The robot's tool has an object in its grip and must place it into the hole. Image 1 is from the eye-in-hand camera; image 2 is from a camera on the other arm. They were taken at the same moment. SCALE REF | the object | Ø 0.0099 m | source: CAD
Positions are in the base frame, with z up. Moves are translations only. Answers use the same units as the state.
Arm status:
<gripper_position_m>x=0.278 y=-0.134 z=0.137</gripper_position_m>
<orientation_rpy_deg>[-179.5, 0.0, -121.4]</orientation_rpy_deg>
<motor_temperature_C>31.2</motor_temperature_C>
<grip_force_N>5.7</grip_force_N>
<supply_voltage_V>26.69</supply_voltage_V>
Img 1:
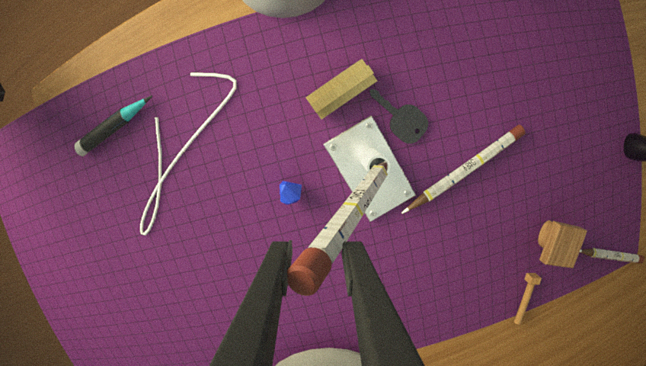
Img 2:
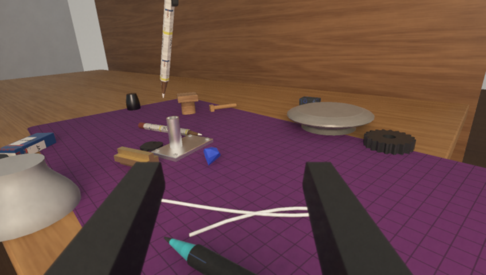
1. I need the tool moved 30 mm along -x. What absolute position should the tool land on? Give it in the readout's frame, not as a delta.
x=0.248 y=-0.134 z=0.137
